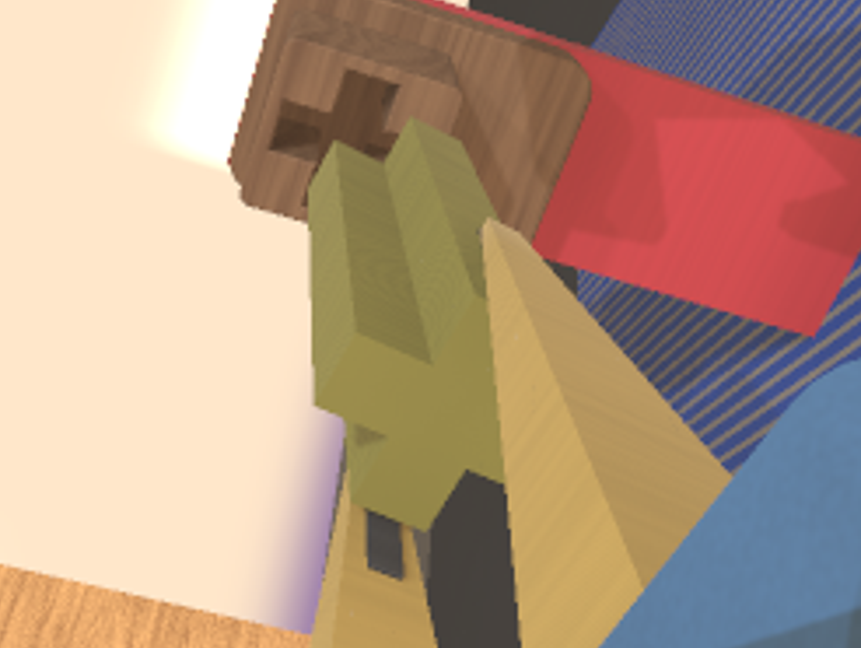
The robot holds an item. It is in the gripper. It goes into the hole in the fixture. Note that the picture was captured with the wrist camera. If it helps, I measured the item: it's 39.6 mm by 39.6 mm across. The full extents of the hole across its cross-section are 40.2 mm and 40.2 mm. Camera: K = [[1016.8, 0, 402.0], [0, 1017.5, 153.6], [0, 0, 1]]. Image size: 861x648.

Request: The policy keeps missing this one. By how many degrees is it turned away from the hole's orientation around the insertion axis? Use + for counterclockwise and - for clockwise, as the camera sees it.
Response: -10°
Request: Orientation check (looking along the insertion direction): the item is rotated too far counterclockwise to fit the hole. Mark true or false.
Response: False
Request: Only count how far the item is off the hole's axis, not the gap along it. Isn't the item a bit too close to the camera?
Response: No
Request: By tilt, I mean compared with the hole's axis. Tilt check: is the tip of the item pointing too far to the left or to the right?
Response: left
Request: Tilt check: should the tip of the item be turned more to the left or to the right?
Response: right
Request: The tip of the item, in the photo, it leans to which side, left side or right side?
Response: left
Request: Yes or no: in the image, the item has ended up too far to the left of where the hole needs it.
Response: No
